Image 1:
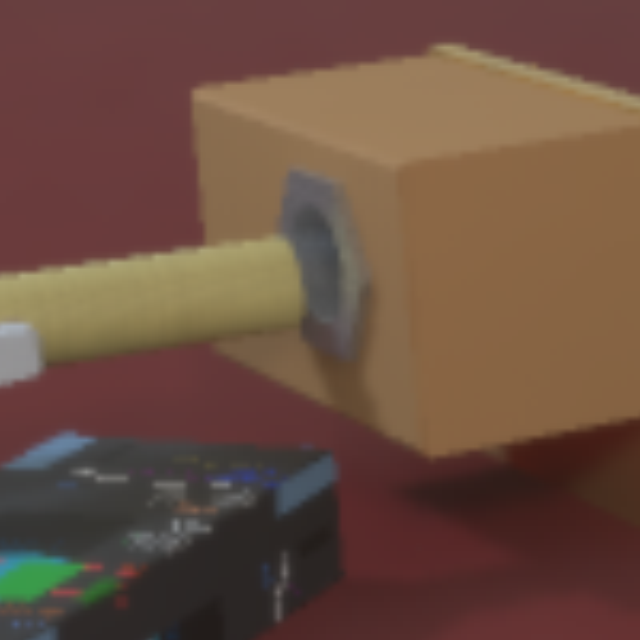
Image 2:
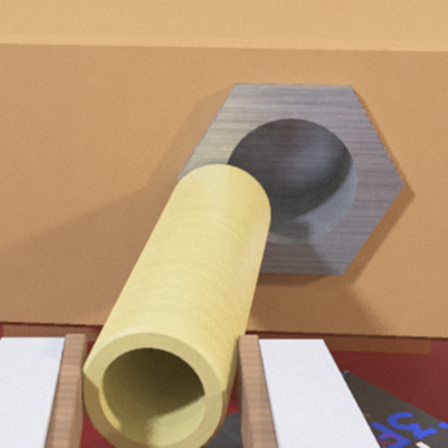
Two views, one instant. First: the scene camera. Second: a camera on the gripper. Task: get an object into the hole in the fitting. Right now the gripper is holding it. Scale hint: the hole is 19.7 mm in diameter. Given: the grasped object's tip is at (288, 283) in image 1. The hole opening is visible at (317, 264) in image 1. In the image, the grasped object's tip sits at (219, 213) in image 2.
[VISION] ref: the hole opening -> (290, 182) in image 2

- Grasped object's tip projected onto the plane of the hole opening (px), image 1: (293, 282)
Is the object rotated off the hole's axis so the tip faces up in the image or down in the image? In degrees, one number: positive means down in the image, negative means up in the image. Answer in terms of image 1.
1
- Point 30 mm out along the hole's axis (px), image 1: (140, 294)
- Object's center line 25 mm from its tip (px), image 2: (196, 276)
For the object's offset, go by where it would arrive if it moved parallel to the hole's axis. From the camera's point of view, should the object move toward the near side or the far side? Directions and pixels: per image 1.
Toward the near side.
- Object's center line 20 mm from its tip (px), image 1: (168, 300)
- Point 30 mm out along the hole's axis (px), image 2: (299, 256)
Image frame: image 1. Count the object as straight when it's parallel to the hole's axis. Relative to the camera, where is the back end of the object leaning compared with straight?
Away from the camera
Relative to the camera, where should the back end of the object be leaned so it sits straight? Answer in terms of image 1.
Toward the camera
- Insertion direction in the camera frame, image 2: [0.07, -0.27, 0.96]
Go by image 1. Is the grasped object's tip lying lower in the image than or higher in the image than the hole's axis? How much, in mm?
2.2 mm lower
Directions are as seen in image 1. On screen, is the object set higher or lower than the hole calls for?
lower
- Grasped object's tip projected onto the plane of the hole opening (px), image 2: (219, 211)
